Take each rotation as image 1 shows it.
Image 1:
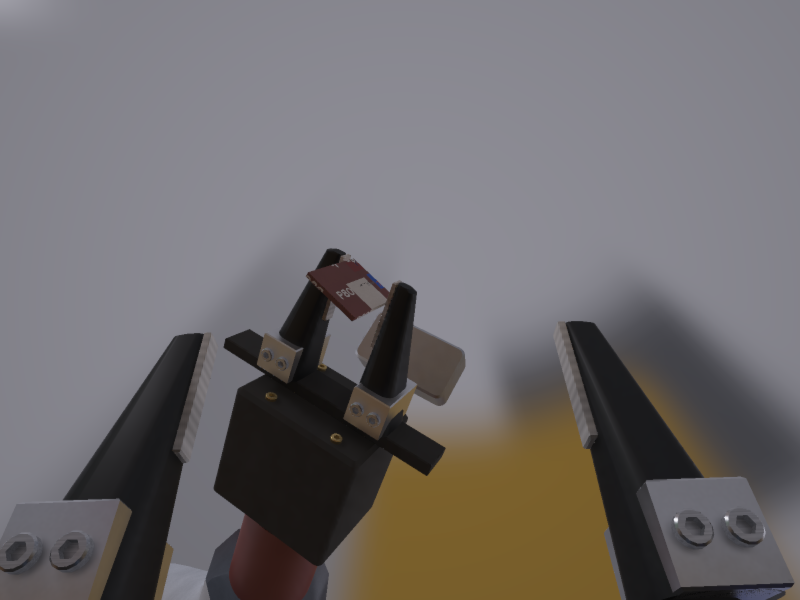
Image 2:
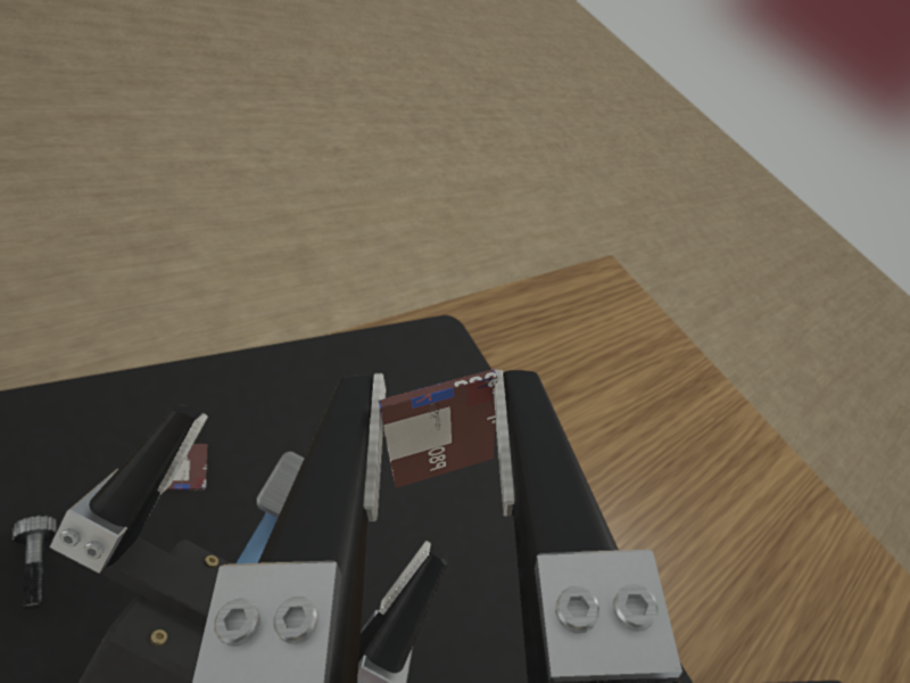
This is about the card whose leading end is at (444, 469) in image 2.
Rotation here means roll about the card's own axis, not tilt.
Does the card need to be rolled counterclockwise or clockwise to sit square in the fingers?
Counterclockwise

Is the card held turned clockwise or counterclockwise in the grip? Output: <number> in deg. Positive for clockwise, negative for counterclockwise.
+17
